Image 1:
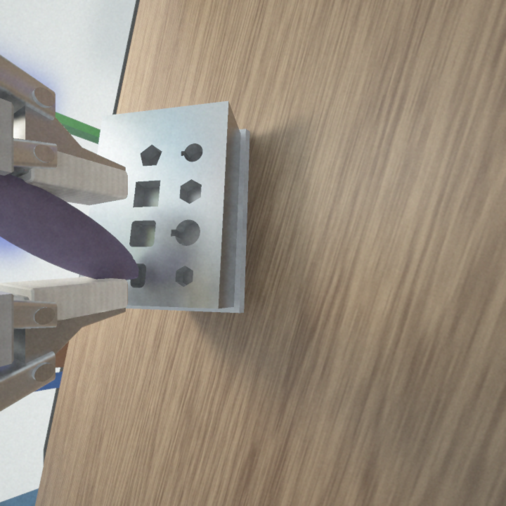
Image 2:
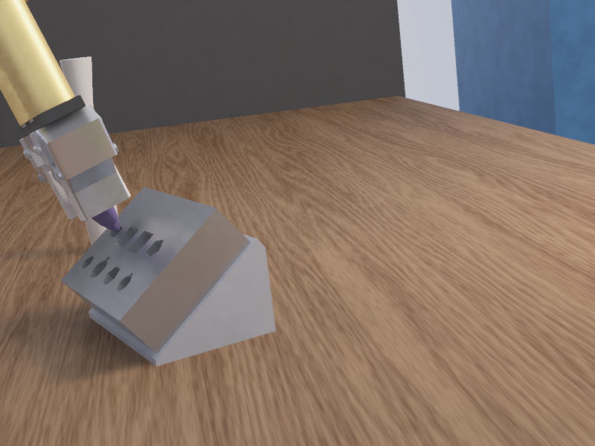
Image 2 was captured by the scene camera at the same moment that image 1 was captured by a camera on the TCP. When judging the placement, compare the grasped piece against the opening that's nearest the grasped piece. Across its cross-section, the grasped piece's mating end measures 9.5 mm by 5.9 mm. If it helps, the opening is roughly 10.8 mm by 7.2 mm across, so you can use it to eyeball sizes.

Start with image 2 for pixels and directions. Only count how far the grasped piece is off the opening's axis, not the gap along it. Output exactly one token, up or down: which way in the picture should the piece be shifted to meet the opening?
down
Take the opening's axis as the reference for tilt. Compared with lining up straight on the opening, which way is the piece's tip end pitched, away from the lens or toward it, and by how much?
Away from the lens, 14°
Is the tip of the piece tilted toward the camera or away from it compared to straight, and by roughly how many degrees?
Away from the camera, 14°
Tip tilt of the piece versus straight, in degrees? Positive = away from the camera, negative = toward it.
+14°
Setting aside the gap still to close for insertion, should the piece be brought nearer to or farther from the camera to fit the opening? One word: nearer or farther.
farther
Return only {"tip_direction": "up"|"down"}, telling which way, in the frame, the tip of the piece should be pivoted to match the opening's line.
{"tip_direction": "up"}
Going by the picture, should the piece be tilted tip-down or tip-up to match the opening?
tip-up
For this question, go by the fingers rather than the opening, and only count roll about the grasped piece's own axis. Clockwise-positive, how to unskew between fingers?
+16°
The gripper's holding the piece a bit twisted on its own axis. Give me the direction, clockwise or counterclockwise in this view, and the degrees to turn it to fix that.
Clockwise, 16°
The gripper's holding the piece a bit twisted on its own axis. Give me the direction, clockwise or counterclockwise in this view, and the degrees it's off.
Counterclockwise, 16°
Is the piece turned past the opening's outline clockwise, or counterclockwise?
counterclockwise
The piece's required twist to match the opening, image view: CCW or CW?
CW
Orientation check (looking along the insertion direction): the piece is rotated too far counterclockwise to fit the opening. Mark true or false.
True
